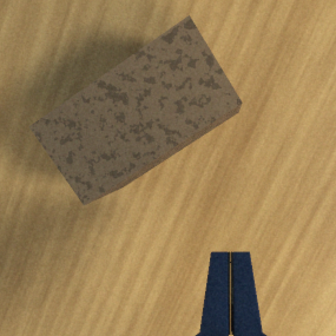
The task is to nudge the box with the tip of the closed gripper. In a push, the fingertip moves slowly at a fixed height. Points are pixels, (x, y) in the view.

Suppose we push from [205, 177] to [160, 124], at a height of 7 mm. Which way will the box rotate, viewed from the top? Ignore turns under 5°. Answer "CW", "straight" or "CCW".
straight
